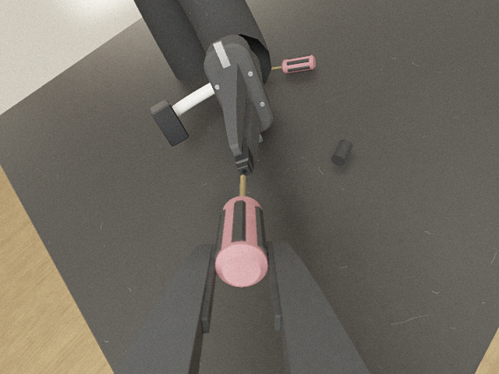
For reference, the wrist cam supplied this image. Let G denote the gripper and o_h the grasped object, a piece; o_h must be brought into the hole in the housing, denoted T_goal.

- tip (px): (243, 177)
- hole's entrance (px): (244, 171)
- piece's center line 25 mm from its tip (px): (242, 192)
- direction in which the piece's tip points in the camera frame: [-0.01, -0.40, 0.92]
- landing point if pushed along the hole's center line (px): (242, 168)

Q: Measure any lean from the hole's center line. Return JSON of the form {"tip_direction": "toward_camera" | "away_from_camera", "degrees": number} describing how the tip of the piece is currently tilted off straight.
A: {"tip_direction": "away_from_camera", "degrees": 14}

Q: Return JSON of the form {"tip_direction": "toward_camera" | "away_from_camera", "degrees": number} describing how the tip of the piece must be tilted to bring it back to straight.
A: {"tip_direction": "toward_camera", "degrees": 14}

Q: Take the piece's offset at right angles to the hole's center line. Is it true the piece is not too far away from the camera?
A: Yes

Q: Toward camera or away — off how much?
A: 3 mm toward the camera.

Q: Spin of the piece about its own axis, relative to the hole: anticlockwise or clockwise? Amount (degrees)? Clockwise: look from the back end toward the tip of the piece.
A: Hard to tell from this view: probably between 47 deg clockwise and 5 deg anticlockwise. I'd look again from closer, or from another side.
